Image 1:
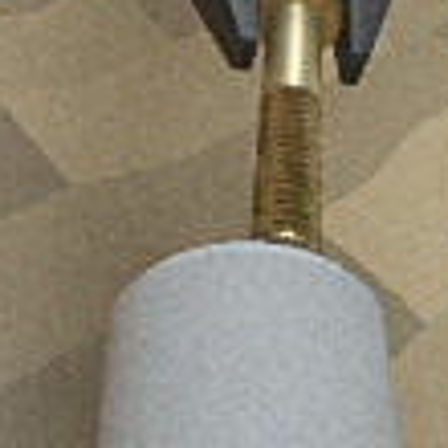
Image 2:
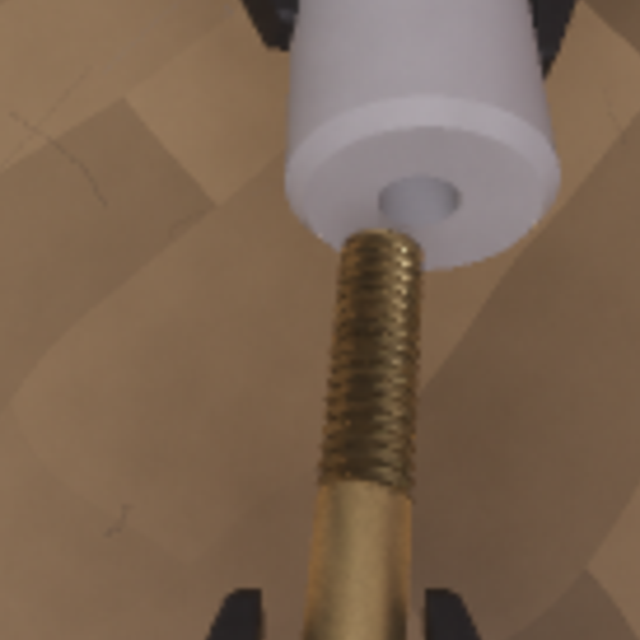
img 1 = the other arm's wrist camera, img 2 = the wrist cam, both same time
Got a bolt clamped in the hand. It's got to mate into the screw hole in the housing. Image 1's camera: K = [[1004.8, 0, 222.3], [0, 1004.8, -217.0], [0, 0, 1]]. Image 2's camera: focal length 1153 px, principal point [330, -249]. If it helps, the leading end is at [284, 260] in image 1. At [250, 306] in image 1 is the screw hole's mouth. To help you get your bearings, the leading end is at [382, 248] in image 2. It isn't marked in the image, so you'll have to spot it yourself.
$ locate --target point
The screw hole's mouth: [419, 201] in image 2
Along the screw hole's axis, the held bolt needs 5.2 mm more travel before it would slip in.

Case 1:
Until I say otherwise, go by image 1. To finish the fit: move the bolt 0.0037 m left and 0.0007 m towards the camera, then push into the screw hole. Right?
Not yet. Swing the bolt's tail end 5° left and 5° towards the camera, pivoting on its leading end. Then make that move, and push it straight in.
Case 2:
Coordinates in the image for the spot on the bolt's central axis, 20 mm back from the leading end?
[290, 114]
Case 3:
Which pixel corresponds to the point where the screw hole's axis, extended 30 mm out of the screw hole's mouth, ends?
[246, 69]
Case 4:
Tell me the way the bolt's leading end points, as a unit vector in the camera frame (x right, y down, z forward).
[-0.09, 0.50, -0.86]
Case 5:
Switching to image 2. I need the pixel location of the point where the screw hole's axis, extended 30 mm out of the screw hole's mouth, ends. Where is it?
[442, 548]
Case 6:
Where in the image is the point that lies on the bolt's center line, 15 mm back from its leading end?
[370, 418]
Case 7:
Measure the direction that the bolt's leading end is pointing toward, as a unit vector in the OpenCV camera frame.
[0.10, -0.62, 0.78]
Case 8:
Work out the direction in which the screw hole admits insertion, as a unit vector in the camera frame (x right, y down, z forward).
[0.00, -0.57, 0.82]
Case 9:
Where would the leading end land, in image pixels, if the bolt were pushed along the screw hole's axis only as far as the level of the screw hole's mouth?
[380, 200]
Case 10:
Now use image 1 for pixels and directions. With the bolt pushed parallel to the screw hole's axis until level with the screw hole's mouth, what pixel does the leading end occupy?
[286, 309]
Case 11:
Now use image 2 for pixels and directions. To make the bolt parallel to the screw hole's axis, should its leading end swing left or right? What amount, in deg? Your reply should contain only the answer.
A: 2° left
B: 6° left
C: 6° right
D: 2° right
B
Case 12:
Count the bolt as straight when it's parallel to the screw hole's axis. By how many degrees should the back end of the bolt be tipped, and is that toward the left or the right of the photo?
6°, toward the right.
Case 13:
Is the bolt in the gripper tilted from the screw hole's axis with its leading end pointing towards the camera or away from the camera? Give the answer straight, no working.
towards
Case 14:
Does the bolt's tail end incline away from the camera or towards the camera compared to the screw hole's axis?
away
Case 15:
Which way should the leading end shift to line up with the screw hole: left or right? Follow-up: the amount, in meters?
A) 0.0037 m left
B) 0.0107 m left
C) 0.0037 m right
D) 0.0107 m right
C
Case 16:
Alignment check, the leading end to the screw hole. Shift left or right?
right
